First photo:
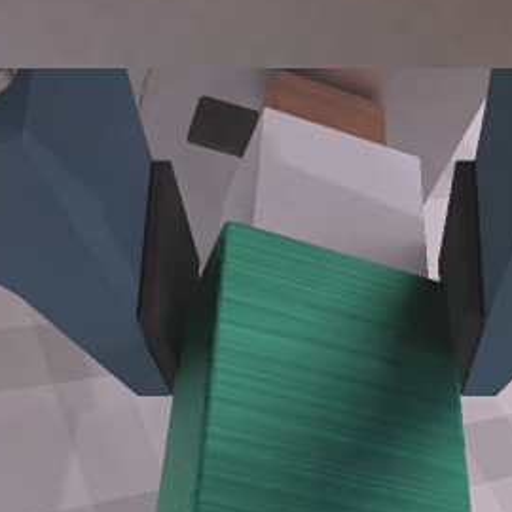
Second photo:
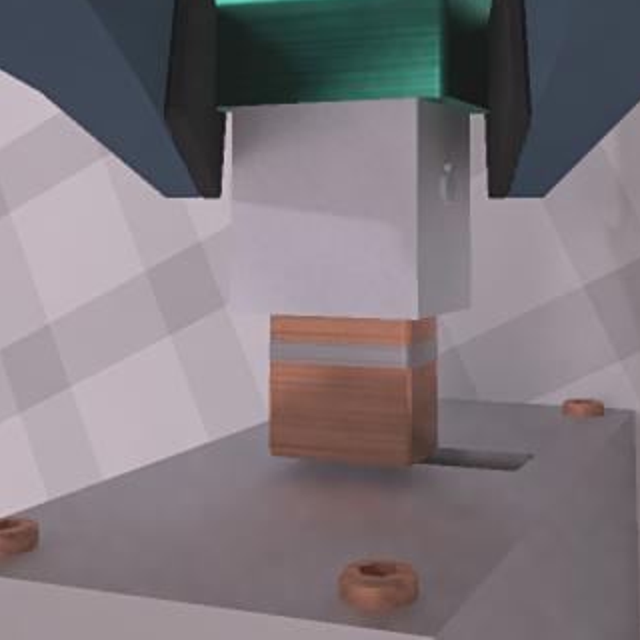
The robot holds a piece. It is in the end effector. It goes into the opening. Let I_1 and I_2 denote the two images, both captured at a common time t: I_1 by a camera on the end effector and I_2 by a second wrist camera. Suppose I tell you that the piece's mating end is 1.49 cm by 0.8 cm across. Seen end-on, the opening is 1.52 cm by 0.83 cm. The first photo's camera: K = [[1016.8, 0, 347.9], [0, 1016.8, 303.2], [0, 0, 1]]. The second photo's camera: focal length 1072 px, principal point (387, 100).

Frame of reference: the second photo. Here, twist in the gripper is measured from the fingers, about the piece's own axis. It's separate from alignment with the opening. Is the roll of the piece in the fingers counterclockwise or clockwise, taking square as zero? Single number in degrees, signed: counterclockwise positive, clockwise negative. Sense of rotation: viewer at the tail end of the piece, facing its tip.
-22.5
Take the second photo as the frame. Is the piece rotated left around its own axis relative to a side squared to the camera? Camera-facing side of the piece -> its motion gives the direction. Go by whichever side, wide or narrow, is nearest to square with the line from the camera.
Yes
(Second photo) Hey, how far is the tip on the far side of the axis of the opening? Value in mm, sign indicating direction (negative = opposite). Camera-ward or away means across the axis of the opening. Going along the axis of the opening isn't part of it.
-5
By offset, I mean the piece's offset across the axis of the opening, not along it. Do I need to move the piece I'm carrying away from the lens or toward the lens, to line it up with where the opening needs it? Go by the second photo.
I need to move it away from the lens.
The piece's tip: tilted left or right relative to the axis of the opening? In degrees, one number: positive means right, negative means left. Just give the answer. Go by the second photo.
0.0
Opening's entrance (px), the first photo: (248, 134)
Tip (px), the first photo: (321, 110)
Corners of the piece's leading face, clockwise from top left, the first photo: (280, 69), (383, 105), (360, 148), (260, 115)
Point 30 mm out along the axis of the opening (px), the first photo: (230, 299)
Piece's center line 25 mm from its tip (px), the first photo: (317, 245)
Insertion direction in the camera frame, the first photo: [0.00, -0.74, 0.68]
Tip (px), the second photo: (353, 454)
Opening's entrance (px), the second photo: (453, 457)
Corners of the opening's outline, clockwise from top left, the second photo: (368, 459), (396, 444), (536, 454), (516, 471)
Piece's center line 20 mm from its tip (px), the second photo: (354, 245)
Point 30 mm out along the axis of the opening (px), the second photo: (451, 161)
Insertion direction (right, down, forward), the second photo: [0.00, 0.99, -0.12]
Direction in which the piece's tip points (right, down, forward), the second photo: [0.00, 0.99, -0.12]
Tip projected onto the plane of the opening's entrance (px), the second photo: (353, 468)
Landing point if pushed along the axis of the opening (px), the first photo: (321, 104)
